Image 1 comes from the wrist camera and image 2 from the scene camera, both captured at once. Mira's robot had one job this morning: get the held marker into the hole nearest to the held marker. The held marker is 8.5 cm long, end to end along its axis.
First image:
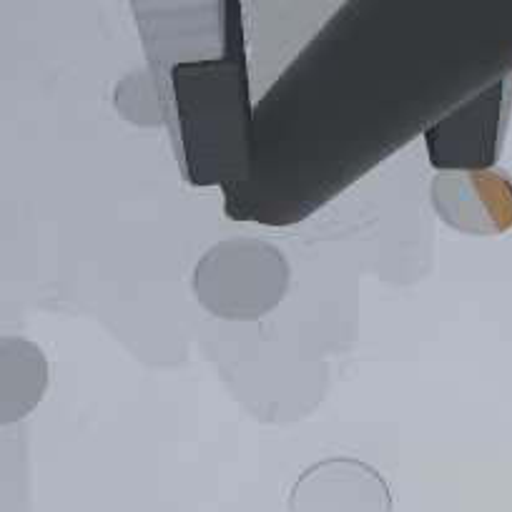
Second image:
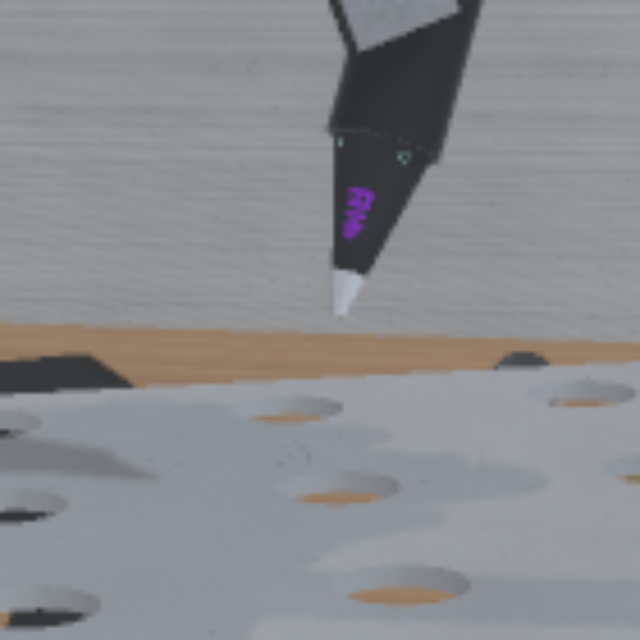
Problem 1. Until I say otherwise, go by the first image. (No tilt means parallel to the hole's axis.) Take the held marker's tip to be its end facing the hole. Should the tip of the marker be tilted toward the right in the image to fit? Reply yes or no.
yes

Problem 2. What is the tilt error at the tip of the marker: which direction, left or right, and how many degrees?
Left, 18.0°

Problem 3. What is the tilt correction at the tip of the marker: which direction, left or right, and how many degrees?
Right, 18.0°

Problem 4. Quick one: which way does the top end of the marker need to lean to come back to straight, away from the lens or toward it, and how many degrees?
Away from the lens, 15.9°

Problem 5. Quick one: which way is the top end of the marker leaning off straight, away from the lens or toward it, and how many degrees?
Toward the lens, 15.9°
